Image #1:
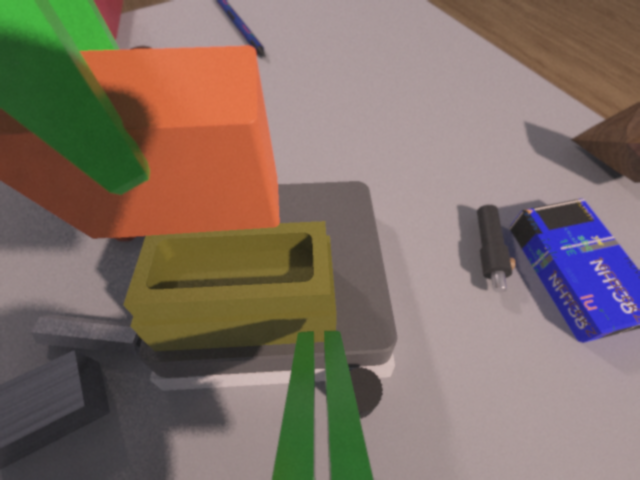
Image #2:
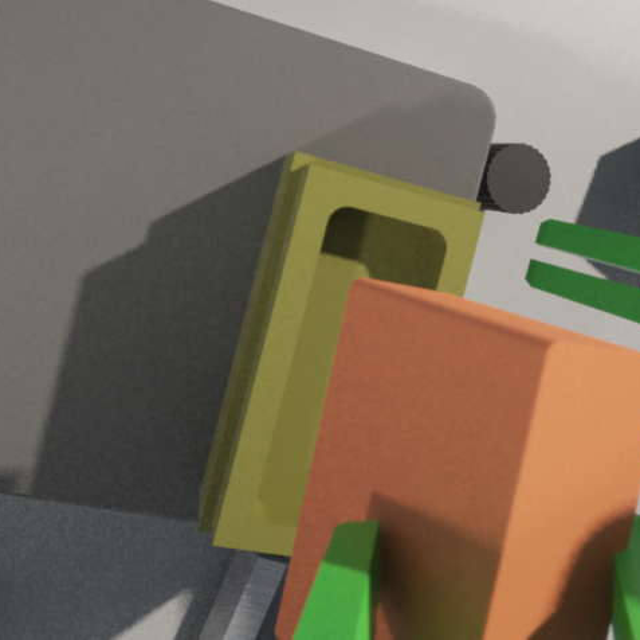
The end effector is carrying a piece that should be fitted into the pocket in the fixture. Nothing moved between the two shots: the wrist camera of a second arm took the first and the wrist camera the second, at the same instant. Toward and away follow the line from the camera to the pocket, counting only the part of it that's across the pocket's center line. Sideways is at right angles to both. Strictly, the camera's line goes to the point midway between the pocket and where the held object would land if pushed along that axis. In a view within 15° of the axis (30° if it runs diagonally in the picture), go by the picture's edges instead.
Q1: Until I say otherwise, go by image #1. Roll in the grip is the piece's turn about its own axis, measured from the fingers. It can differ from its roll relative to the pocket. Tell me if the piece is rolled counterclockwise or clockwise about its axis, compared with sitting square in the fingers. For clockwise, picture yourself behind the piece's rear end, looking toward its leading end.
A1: Clockwise
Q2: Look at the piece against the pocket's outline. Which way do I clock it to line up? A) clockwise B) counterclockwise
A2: A
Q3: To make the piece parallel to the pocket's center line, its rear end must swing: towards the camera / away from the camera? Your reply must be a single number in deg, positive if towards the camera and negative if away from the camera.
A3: -17
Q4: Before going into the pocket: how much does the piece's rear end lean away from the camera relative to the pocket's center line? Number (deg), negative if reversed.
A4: -17
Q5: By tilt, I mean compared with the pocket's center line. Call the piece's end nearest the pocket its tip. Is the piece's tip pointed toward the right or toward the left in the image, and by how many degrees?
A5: Toward the right, 6°
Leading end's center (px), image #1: [187, 204]
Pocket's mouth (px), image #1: [232, 259]
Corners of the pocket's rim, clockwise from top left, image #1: [158, 239], [312, 232], [314, 281], [143, 290]
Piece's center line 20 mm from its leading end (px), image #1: [160, 167]
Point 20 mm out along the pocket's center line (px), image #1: [219, 221]
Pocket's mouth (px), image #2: [352, 374]
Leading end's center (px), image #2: [367, 461]
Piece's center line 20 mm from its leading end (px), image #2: [437, 508]
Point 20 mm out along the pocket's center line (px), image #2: [371, 400]
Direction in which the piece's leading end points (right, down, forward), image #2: [-0.57, -0.14, 0.81]
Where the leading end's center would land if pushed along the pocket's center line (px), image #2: [341, 415]
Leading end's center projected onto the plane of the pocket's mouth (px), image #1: [211, 260]
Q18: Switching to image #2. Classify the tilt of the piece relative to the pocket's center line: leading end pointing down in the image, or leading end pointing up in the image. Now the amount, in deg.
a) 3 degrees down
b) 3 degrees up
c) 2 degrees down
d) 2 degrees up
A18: b
